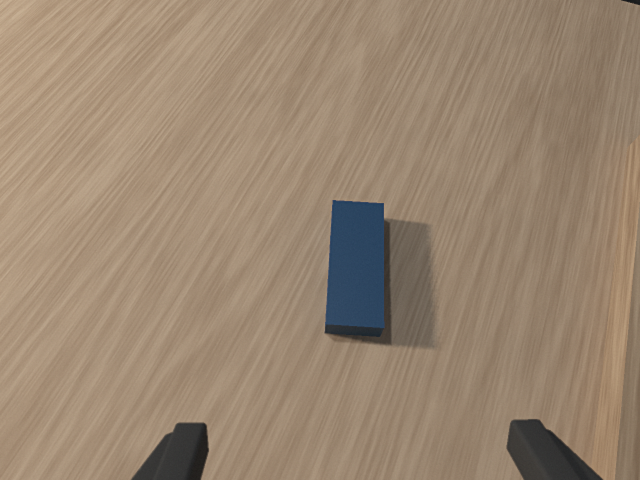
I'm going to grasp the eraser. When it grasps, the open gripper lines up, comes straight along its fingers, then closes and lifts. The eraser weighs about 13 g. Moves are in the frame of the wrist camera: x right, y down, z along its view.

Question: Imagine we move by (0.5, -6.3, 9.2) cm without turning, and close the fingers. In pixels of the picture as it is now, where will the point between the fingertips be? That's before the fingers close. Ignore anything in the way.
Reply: (353, 185)

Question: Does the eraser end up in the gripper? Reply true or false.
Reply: false
